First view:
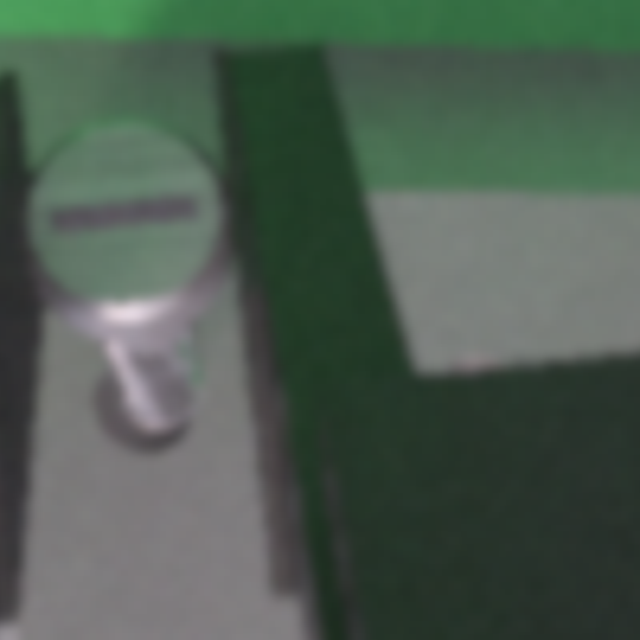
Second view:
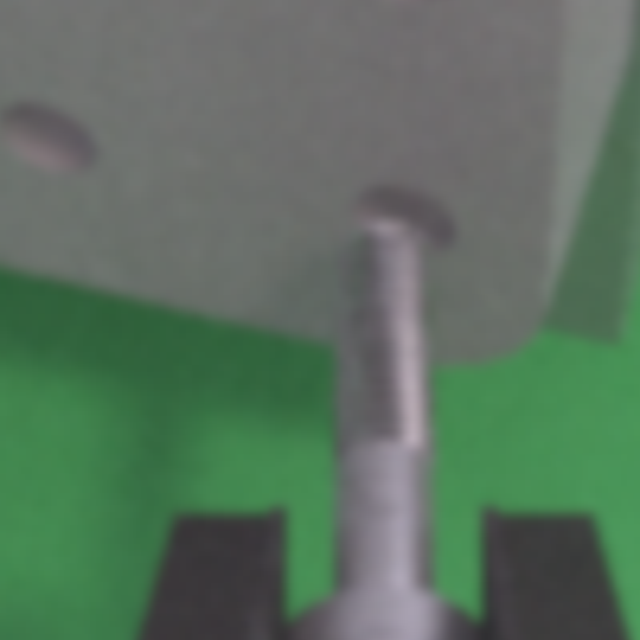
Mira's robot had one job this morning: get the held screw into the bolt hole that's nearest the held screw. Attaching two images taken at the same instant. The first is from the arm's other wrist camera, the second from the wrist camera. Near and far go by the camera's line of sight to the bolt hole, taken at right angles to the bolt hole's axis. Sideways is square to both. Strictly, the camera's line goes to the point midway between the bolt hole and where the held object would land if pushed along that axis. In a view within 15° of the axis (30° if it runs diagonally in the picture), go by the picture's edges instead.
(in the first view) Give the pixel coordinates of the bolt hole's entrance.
(143, 405)
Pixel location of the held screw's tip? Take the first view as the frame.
(160, 384)
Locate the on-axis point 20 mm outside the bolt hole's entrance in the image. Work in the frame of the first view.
(216, 279)
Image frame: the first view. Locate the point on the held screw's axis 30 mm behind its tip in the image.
(129, 238)
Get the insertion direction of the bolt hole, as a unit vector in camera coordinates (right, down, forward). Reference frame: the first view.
[-0.21, 0.53, 0.82]
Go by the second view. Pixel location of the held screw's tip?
(383, 250)
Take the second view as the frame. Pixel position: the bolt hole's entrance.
(404, 220)
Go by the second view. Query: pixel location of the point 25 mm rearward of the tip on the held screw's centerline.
(383, 581)
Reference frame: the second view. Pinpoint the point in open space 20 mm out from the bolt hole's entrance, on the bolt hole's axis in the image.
(307, 484)
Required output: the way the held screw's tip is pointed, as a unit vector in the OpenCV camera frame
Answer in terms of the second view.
[0.00, -0.78, 0.63]
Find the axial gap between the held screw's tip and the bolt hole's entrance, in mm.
2.1 mm
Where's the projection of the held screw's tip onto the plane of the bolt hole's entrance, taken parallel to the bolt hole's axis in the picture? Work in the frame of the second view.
(393, 224)
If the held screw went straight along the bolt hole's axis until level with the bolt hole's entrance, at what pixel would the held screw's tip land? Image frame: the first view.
(153, 396)
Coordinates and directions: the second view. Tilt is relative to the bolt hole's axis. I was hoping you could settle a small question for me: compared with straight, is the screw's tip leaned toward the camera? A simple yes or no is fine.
No
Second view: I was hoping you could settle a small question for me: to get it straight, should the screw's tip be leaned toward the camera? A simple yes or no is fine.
Yes
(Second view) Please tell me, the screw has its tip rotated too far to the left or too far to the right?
Too far to the left.
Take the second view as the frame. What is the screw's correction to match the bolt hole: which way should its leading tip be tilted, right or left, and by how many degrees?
Right, 15 degrees
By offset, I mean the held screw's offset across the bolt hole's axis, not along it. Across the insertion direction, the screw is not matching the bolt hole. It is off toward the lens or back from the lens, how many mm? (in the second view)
Back from the lens, 0.8 mm.
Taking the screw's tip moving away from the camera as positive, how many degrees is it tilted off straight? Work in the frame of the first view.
14°
